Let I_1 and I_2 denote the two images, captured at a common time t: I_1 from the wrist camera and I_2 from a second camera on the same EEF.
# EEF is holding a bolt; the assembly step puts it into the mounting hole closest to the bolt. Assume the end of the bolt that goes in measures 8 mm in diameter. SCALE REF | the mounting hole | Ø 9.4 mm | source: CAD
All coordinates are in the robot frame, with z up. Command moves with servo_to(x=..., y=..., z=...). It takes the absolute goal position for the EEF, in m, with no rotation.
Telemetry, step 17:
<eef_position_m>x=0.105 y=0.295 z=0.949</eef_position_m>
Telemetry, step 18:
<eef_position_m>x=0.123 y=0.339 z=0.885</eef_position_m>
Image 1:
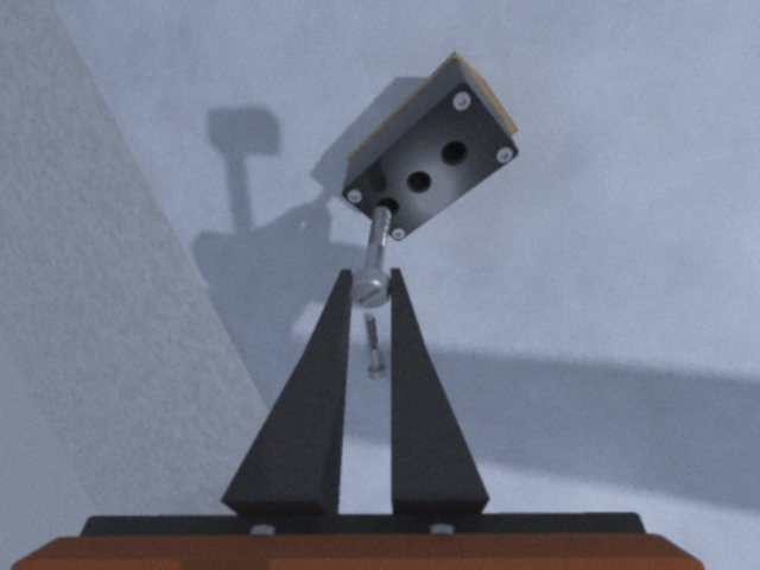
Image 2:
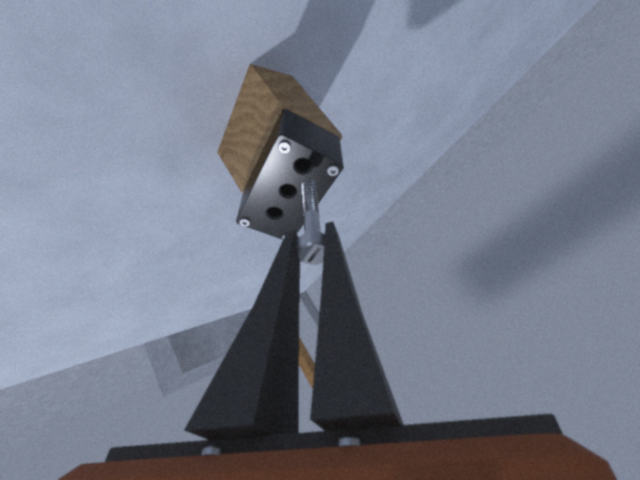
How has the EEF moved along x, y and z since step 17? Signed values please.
x=0.018 y=0.044 z=-0.064
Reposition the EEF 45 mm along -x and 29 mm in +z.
servo_to(x=0.078, y=0.339, z=0.914)
